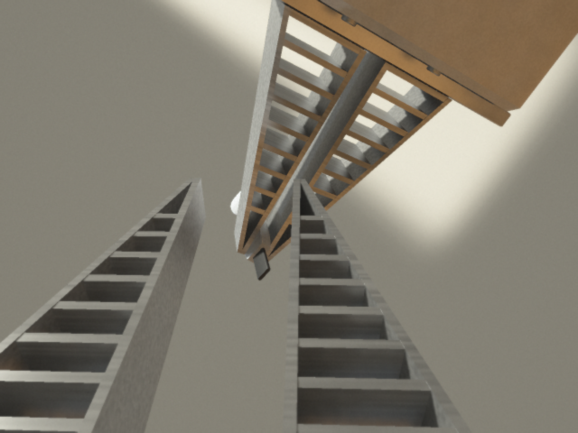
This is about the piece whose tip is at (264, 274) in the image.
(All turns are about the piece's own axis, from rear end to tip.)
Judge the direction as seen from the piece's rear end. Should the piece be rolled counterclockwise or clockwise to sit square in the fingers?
Clockwise
